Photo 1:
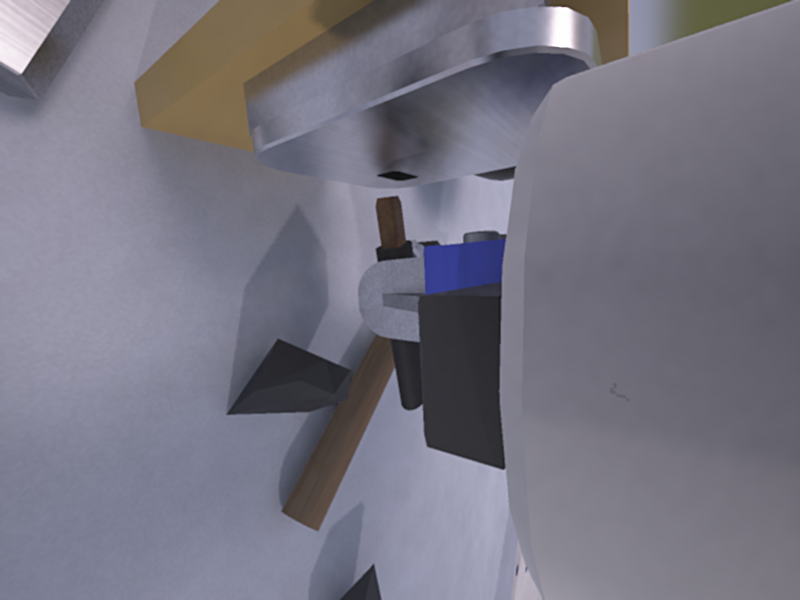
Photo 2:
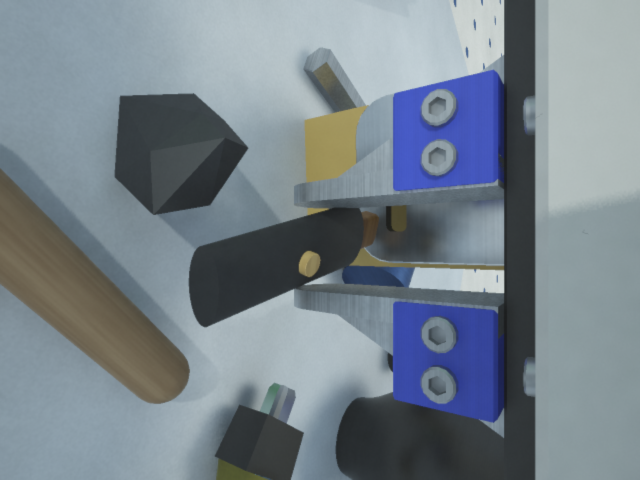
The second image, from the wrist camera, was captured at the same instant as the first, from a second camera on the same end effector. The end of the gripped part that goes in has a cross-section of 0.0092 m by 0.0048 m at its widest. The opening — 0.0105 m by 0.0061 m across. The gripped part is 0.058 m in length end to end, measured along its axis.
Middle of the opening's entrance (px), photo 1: (398, 176)
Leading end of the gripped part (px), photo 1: (387, 196)
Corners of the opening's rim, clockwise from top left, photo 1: (373, 175), (395, 170), (421, 177), (400, 181)
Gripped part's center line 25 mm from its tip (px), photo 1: (400, 291)
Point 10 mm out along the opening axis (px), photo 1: (401, 220)
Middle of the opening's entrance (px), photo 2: (396, 212)
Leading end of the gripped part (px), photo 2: (371, 226)
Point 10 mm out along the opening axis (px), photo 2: (379, 212)
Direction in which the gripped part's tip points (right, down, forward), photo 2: [0.60, -0.22, 0.77]
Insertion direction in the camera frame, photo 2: [0.58, -0.06, 0.81]
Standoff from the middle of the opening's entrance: 3.4 mm
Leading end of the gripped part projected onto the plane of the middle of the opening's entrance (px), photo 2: (376, 226)
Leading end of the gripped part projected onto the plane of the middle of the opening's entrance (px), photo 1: (386, 183)
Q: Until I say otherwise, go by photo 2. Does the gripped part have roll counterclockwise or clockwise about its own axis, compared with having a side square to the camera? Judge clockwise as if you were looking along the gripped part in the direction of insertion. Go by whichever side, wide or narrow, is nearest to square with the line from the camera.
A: Clockwise
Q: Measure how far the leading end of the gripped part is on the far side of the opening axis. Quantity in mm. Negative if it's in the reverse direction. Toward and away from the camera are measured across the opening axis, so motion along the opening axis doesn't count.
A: 6.0
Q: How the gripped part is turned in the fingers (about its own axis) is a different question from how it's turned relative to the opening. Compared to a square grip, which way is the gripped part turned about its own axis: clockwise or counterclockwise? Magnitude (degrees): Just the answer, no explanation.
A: 20° clockwise
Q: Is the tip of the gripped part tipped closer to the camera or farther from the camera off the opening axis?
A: Closer
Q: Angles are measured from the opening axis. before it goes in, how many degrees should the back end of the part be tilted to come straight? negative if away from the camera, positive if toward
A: +2°
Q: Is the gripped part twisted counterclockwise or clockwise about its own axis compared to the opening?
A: Clockwise
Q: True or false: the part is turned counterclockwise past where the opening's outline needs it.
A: False
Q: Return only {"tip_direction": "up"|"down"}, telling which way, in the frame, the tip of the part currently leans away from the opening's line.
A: {"tip_direction": "up"}
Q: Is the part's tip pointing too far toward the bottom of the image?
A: No
